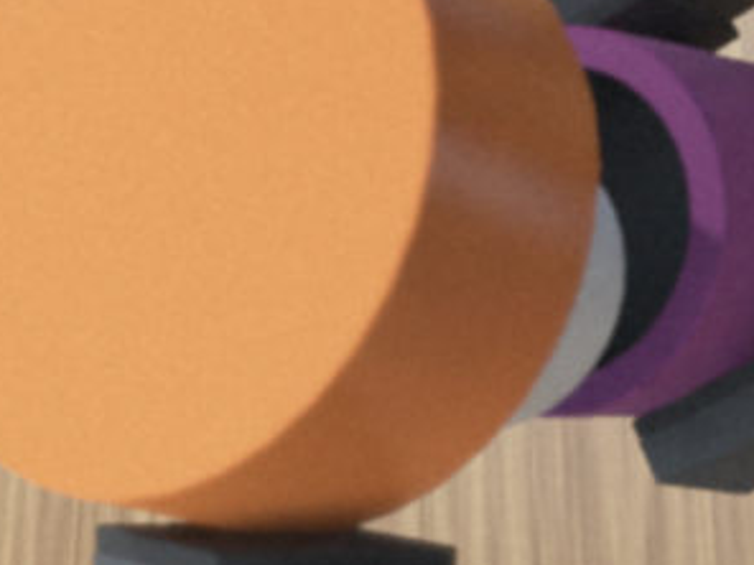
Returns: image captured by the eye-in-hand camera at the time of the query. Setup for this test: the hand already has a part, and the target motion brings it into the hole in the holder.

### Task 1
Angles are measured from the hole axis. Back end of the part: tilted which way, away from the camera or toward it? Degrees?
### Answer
Toward the camera, 5°
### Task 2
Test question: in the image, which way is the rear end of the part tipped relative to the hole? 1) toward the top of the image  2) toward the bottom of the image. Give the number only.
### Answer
1
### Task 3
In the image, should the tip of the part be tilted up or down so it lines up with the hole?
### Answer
up
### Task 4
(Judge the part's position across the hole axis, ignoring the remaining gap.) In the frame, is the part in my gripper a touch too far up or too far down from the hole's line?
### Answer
down
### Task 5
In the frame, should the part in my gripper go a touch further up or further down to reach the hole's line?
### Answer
up
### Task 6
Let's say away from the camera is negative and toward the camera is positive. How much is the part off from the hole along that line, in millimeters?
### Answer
-2.6 mm
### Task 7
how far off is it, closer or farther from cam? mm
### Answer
farther, 2.6 mm
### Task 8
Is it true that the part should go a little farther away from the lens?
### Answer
No
